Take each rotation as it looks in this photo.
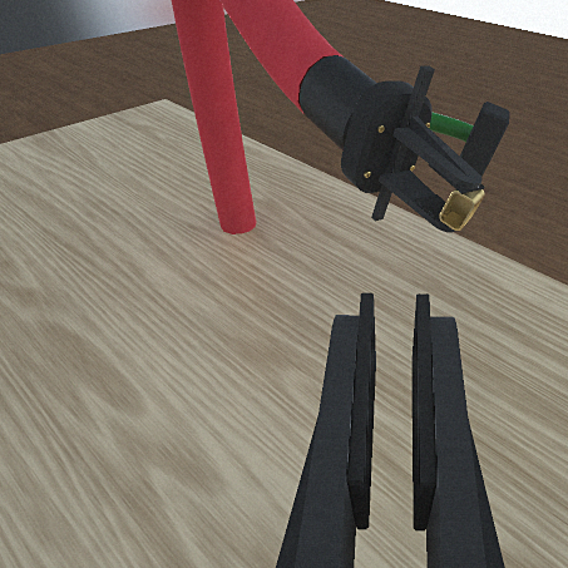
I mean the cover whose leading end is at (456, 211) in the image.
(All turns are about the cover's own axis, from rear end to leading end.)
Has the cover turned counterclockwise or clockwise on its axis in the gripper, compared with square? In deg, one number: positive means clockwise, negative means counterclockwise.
+4
